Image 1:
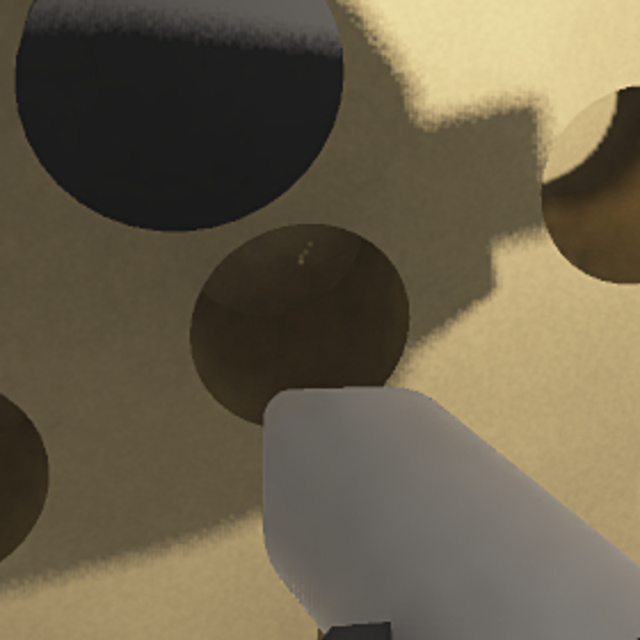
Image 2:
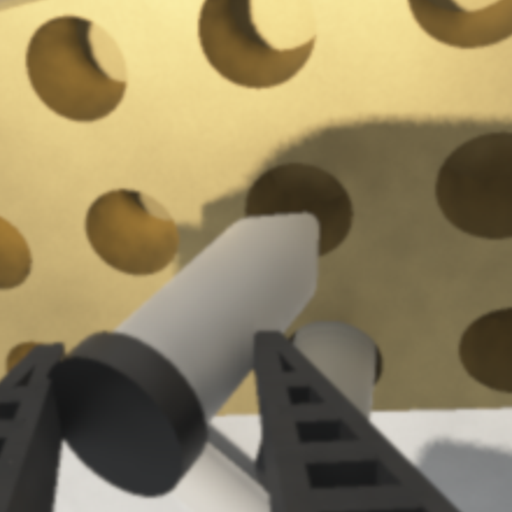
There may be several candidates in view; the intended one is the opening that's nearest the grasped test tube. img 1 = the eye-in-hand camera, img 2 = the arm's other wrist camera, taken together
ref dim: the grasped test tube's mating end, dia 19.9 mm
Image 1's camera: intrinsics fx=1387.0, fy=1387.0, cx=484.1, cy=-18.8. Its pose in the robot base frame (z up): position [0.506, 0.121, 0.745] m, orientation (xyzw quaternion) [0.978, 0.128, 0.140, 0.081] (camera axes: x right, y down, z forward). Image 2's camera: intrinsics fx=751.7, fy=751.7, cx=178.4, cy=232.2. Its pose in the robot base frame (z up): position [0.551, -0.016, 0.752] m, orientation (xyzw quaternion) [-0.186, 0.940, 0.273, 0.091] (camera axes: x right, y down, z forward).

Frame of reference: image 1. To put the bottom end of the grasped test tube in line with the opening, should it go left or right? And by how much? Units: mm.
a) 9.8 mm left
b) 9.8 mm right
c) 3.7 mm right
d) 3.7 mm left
c

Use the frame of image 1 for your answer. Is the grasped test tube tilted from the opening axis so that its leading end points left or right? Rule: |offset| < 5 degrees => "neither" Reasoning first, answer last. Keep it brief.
Leading end at (286, 413)
30 mm back along its center line: (435, 563)
If it were straight, that would be at (332, 600)
The difference has a component of 109.8 px right
At about 12.78 px/mm, that's 109.8 / 12.78 = 8.6 mm
Its tail end leans asin(8.6 / 30) = 17° that way, so its leading end points left
Answer: Left
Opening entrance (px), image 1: (301, 327)
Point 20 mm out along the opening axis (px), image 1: (329, 420)
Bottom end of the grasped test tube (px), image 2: (307, 224)
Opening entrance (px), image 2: (297, 212)
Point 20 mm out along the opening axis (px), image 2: (283, 259)
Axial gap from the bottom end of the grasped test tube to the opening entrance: 11.1 mm
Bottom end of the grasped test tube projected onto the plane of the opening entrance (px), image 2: (313, 200)
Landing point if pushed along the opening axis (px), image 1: (274, 362)

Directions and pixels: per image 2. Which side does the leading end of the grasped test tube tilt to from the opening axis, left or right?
Right
